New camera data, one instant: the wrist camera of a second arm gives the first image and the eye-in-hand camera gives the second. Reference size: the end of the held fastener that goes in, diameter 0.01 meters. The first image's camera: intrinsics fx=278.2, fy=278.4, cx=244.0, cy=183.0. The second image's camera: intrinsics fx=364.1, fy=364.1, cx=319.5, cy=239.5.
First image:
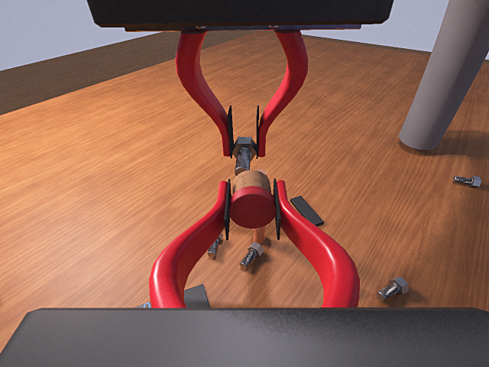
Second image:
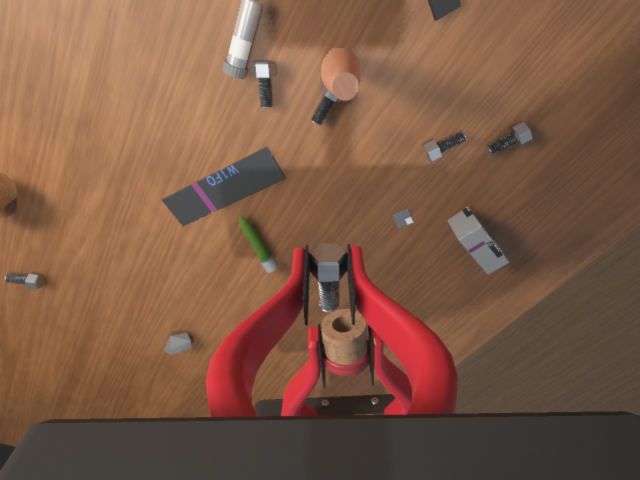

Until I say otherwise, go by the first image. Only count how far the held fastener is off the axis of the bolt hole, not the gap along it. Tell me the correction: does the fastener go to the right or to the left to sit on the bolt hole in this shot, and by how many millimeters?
To the right, 6 millimeters

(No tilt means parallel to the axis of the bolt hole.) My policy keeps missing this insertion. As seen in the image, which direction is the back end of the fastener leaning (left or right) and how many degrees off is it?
Right, 5 degrees

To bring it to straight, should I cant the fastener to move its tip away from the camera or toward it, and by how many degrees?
Tip toward the camera, 4°

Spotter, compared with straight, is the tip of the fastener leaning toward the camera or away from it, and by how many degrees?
Away from the camera, 4°

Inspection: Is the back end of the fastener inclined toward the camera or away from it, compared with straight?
The back end is inclined 4° toward the camera.
